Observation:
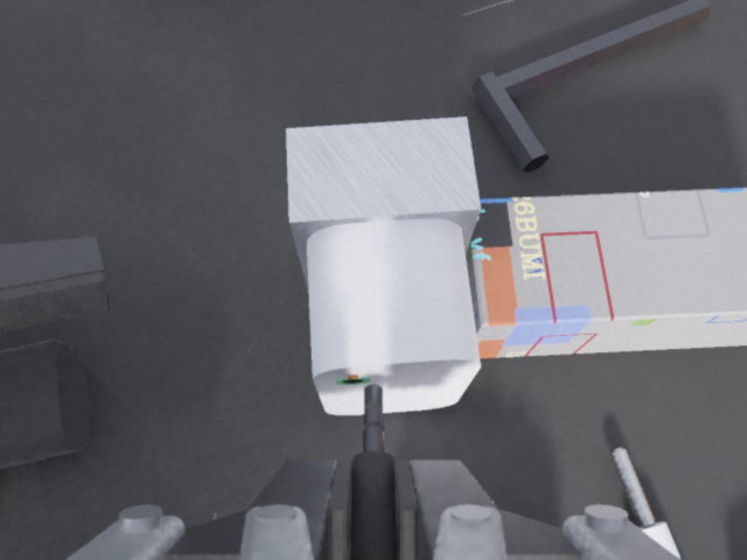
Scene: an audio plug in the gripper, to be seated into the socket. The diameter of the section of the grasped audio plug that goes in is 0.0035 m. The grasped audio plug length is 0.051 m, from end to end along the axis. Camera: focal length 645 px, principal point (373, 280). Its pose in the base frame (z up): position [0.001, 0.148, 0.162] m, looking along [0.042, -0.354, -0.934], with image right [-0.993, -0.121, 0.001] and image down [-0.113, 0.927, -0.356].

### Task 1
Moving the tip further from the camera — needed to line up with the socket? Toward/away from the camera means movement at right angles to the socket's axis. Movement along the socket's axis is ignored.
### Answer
yes
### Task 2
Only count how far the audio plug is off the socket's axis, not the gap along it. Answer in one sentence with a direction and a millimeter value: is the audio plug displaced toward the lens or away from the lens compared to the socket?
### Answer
It is displaced 5 mm toward the lens.
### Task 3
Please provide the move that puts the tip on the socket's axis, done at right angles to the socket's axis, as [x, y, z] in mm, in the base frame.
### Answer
[3.5, 0.7, -5.0]
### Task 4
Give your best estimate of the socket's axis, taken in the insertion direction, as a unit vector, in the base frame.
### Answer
[0.20, -0.98, 0.00]
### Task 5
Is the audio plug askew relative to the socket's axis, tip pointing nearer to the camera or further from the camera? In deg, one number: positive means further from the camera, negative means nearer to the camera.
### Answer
20
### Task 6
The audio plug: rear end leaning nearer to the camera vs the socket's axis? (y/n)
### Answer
yes
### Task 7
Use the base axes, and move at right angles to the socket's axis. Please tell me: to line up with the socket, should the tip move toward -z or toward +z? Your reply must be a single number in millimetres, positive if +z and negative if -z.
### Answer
-5
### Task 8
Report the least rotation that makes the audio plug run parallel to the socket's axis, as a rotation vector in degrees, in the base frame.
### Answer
[-20, -4, 4]
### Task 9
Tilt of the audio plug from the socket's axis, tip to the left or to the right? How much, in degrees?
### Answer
right, 4°
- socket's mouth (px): (353, 381)
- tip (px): (373, 387)
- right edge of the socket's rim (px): (364, 380)
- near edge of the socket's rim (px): (352, 378)
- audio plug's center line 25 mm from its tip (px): (373, 527)
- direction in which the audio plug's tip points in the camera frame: [0.00, -0.75, 0.66]
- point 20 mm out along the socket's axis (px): (360, 492)
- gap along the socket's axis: 3 mm
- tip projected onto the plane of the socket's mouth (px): (372, 373)
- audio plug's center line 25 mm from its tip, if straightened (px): (385, 536)
